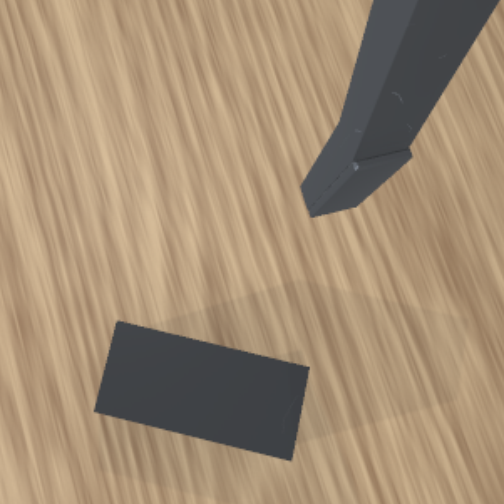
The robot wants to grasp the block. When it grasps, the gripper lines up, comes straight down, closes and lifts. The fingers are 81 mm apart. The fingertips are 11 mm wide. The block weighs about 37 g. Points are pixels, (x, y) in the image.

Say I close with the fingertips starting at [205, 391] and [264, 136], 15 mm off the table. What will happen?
A finger hits the block on the way in.
